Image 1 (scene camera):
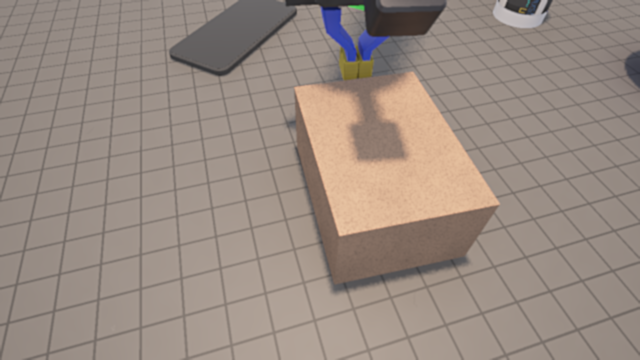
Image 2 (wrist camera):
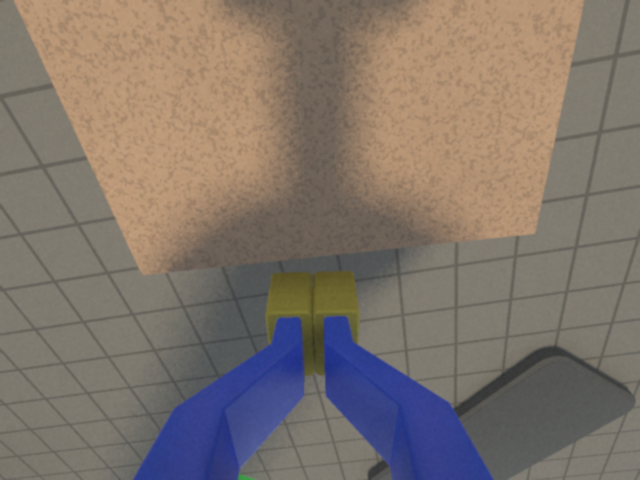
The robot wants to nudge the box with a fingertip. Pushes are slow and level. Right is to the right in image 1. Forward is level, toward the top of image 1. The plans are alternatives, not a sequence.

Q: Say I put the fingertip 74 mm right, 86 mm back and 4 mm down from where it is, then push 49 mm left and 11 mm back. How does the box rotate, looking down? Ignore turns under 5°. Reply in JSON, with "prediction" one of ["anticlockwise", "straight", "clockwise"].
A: {"prediction": "clockwise"}

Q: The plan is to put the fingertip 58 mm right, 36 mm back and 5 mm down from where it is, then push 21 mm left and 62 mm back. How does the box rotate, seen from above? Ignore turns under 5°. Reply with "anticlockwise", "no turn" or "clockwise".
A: clockwise

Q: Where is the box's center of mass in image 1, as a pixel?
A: (376, 169)

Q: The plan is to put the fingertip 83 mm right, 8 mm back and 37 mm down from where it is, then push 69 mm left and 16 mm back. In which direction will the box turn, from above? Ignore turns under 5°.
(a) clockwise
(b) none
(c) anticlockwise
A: c

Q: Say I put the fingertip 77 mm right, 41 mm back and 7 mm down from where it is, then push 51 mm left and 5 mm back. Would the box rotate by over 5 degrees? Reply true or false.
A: true

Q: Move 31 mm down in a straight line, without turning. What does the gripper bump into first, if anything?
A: Nothing
